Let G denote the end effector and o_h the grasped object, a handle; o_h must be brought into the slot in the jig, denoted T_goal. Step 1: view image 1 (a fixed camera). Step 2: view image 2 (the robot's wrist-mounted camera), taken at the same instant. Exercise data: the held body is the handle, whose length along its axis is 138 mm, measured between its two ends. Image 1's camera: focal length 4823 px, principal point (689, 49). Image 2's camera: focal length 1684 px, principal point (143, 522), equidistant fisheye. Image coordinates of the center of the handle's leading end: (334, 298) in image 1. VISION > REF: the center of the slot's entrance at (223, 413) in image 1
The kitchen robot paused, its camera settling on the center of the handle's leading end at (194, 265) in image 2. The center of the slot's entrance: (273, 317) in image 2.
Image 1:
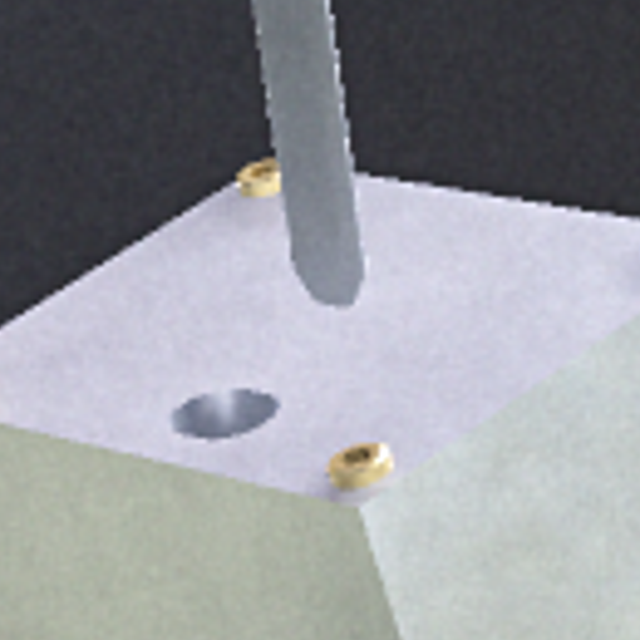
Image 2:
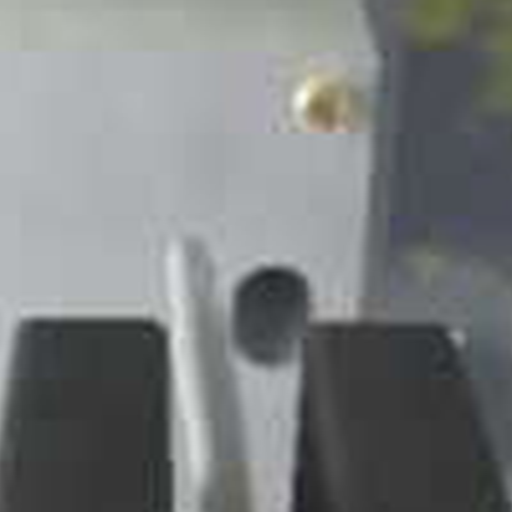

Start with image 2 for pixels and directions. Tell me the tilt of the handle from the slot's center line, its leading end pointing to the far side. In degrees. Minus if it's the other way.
14
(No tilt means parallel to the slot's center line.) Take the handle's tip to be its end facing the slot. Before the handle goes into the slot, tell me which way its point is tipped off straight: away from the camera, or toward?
Away
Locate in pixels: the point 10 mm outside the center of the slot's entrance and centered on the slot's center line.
(277, 359)
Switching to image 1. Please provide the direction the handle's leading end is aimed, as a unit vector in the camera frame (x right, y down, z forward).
[0.08, 0.84, 0.54]
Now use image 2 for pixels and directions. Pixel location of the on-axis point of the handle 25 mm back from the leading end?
(201, 321)
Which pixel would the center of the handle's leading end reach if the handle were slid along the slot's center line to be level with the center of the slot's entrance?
(193, 223)
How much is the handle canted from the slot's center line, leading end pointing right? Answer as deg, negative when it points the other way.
-2
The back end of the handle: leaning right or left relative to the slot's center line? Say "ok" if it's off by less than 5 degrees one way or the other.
ok
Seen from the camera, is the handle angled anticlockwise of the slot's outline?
Yes
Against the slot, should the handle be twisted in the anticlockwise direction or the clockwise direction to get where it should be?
clockwise
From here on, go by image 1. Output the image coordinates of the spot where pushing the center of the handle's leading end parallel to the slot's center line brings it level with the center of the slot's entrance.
(362, 385)
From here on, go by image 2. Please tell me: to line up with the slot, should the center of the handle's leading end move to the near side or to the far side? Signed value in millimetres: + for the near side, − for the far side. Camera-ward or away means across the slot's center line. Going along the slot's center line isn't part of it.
-13.0
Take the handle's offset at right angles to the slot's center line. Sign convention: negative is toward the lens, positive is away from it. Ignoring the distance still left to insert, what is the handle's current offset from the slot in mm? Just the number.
-13.0
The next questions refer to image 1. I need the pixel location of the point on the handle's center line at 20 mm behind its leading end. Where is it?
(311, 143)
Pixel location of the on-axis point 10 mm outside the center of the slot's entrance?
(196, 332)
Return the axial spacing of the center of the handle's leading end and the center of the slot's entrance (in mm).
10.7
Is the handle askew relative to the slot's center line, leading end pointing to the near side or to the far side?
Far side
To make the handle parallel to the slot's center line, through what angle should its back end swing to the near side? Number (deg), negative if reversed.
-13
